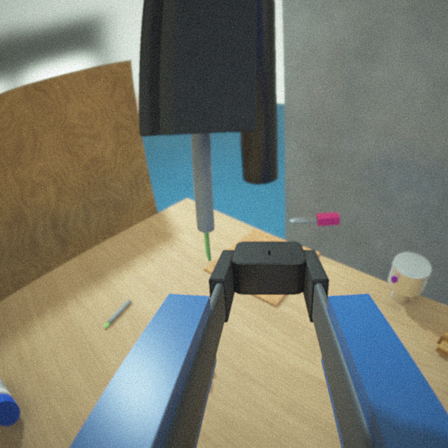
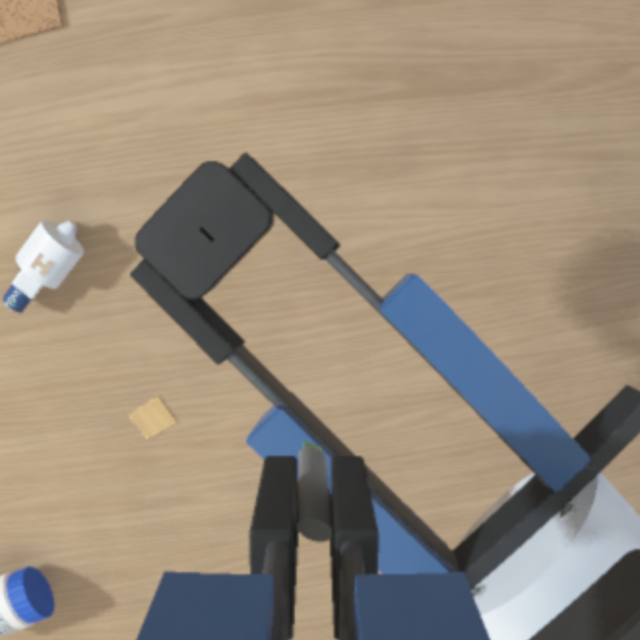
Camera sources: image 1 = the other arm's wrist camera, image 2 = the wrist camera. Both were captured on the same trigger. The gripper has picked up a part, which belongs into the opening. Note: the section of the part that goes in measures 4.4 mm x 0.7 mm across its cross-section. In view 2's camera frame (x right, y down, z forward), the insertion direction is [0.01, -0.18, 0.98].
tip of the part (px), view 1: (208, 257)
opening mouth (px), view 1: (269, 252)
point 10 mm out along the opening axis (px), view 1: (269, 232)
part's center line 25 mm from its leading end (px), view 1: (201, 156)
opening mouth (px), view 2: (206, 234)
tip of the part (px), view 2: (312, 445)
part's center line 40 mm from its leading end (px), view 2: (314, 515)
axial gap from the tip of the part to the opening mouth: 24.0 mm
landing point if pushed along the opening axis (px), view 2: (313, 417)
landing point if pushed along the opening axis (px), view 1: (216, 330)

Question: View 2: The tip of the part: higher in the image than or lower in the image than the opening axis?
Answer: lower

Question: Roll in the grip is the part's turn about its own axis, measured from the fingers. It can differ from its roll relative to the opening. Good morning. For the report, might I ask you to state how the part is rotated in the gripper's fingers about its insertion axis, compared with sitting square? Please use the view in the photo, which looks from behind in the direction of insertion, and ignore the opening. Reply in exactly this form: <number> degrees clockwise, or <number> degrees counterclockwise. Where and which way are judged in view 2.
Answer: 23 degrees clockwise

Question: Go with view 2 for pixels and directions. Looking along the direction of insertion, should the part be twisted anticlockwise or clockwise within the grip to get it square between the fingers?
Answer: anticlockwise

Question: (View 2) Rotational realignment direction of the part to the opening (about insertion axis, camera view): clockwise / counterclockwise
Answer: clockwise

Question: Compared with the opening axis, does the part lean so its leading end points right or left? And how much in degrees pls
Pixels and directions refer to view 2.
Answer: left, 1 deg

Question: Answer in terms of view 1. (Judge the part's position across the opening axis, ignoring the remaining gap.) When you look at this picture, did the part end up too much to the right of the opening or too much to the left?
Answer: left

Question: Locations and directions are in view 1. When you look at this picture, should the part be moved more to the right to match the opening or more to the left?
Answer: right
